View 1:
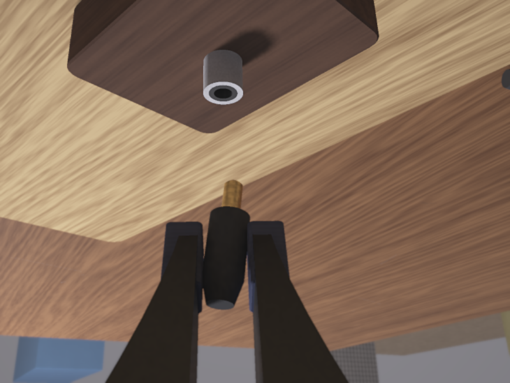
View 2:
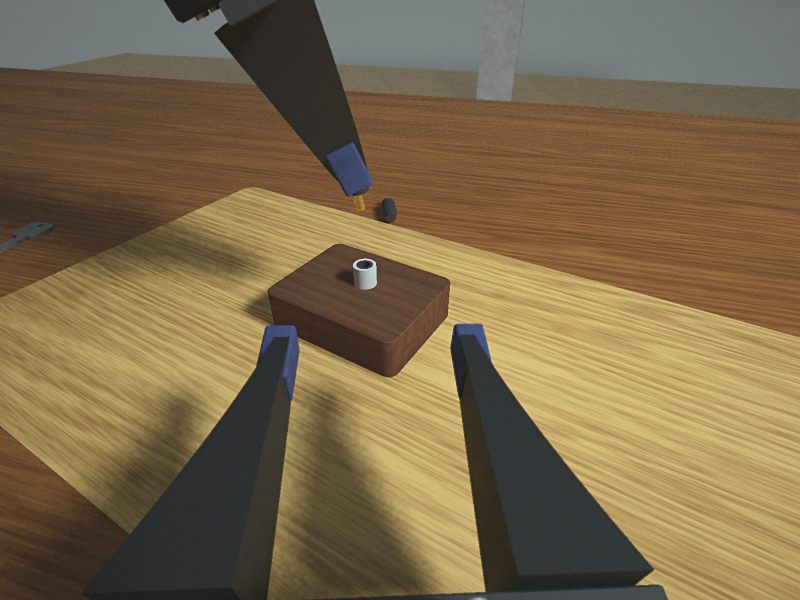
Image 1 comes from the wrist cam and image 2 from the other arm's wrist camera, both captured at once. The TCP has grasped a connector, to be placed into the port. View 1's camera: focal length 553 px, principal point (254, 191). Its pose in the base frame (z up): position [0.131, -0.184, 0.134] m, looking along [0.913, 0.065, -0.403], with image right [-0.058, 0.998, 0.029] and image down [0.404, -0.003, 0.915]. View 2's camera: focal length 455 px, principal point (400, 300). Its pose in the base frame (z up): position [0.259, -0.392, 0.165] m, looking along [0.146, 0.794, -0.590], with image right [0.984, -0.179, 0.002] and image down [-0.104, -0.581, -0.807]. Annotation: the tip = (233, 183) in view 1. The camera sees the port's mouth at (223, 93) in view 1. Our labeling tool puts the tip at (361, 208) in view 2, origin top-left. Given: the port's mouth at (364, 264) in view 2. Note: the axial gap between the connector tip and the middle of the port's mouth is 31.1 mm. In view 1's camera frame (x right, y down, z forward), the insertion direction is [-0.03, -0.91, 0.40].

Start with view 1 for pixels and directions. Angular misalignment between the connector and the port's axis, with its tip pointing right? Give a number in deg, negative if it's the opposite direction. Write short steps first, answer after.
Tip at (233, 183)
30 mm back along its center line: (222, 279)
If it were straight, that would be at (235, 284)
The difference has a component of 12.5 px left
At about 3.75 px/mm, that's 12.5 / 3.75 = 3.3 mm
Its rear end leans asin(3.3 / 30) = 6° that way, so its tip points right
=> 6
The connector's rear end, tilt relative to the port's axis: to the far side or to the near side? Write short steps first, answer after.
If it were straight, the connector would be seen about 65° from end-on
It's seen about 58° from end-on
Its rear end leans 65 - 58 = 7° to the near side, so its tip points to the far side
=> Near side
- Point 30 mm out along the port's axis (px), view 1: (223, 180)
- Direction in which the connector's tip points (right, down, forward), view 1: [0.08, -0.85, 0.52]
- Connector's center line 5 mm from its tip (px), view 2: (359, 200)
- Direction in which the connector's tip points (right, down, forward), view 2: [0.10, 0.72, 0.69]
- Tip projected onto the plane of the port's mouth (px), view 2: (363, 261)
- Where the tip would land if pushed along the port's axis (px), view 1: (232, 93)
